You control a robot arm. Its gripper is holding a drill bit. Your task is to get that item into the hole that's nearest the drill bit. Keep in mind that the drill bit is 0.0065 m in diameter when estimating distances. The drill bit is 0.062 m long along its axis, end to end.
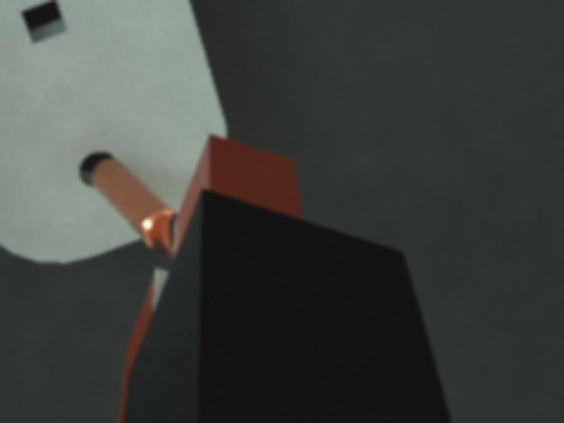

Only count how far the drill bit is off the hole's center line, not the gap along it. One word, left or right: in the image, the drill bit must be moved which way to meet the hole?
left
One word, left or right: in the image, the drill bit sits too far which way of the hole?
right
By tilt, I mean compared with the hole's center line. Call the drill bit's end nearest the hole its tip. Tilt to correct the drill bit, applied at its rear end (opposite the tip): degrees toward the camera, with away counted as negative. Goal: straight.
-7°
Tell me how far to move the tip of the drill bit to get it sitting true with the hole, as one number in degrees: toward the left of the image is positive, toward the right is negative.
-10°
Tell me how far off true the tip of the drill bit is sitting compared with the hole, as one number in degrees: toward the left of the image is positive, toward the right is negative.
10°
